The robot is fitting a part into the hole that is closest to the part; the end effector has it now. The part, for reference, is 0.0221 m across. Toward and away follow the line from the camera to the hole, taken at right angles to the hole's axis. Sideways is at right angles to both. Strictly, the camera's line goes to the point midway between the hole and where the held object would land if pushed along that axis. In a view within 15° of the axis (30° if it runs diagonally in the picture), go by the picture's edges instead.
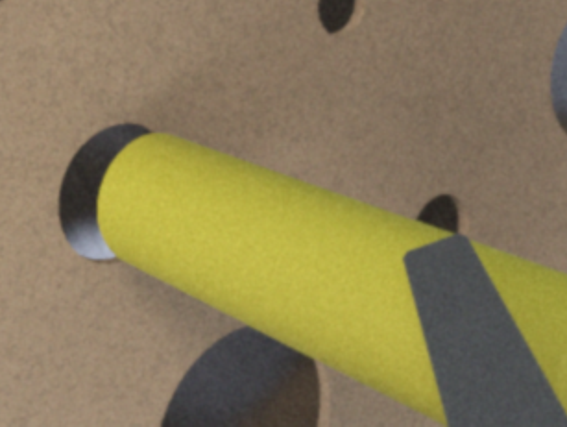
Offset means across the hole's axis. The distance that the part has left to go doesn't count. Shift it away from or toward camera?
Toward
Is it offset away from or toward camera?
Away
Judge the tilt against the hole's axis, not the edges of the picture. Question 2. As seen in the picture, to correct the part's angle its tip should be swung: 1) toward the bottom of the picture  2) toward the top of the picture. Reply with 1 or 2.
2
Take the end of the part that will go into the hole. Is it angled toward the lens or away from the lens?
Toward the lens
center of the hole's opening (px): x=119, y=193
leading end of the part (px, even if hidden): x=144, y=195
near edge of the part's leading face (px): x=107, y=176
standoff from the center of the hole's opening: 5 mm
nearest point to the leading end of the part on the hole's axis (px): x=136, y=202
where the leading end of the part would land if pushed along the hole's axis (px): x=127, y=186
